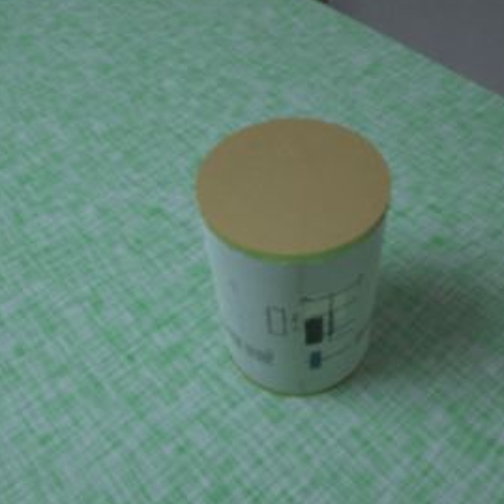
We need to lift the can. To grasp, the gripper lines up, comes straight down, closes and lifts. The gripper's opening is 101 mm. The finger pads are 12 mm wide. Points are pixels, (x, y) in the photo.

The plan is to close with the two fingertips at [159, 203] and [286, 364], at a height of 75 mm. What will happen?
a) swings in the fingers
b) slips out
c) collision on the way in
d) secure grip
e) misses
b
